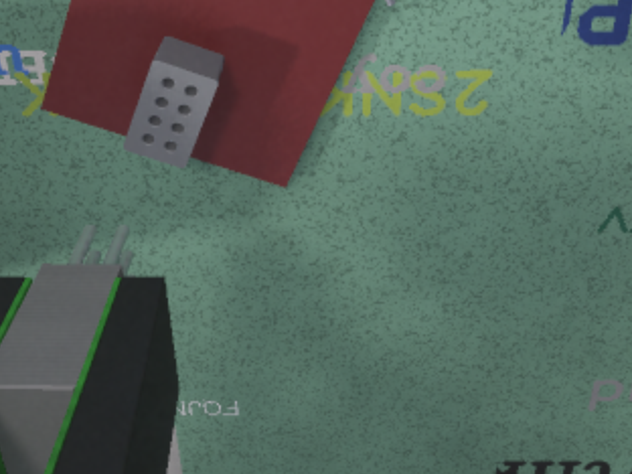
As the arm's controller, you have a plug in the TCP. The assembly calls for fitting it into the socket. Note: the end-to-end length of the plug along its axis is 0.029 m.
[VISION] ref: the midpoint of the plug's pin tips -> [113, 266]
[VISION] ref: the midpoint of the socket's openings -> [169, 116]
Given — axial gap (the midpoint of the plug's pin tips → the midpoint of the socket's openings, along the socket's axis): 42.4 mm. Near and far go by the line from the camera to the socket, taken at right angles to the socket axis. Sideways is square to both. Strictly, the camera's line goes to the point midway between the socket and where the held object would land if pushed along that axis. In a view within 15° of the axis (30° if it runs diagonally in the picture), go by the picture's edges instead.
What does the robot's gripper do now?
Roll the plug 22° clockwise, as seen from its back end. Then slide it straight in.
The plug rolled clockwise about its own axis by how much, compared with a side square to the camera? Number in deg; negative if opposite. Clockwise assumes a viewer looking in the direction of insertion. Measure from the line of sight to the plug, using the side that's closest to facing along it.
-23
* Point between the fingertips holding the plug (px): [85, 336]
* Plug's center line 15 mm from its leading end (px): [81, 347]
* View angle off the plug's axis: 48°
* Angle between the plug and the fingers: 1°
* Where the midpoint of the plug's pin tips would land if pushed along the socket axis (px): [169, 116]
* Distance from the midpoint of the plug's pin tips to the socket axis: 0.0 mm
